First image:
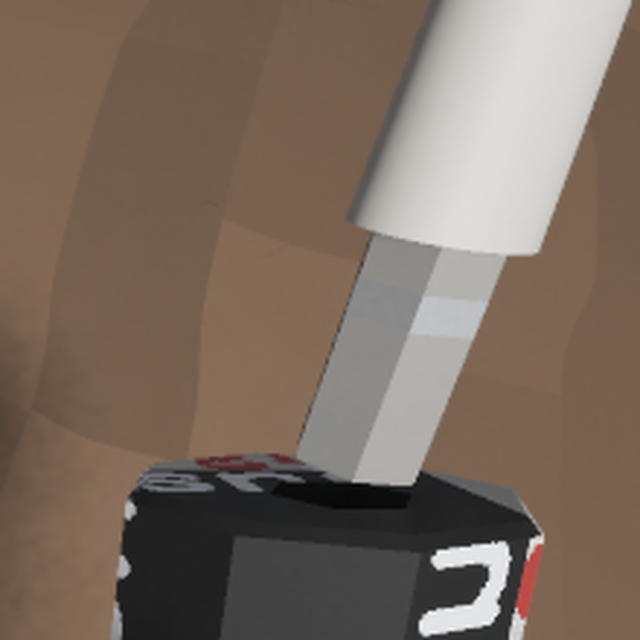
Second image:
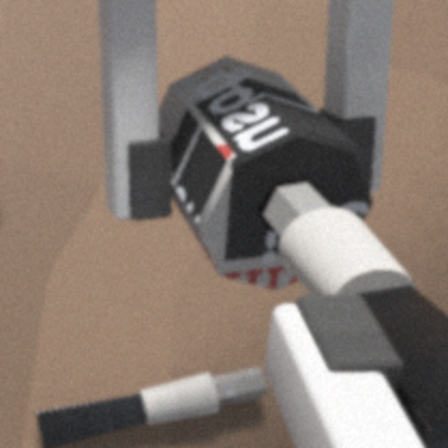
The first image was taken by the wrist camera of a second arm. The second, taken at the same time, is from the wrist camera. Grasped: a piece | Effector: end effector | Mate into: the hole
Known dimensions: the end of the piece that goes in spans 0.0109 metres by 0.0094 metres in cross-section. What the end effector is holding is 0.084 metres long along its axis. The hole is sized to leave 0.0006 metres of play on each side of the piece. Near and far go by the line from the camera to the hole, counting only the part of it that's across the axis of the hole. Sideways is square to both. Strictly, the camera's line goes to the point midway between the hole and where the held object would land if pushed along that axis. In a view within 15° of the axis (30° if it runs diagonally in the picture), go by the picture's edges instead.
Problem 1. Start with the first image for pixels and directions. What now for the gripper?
Swing the piece's back end 10.2 degrees left and 5.8 degrees away from the camera, pivoting on its tip. Turn it 6.5 degrees clockwise, as seen from its back end. Shift the piece 0.5 mm left and 0.6 mm away from the camera. Then push it straight in.
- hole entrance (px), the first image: [340, 494]
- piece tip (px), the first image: [353, 463]
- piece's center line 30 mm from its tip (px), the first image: [498, 80]
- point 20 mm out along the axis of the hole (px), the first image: [382, 250]
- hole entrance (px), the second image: [287, 206]
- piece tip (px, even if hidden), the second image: [292, 208]
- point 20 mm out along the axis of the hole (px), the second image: [330, 257]
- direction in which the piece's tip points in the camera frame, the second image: [0.00, -0.41, 0.91]
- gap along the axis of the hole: 2.8 mm
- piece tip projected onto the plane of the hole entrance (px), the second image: [287, 202]
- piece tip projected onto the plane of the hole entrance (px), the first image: [347, 496]
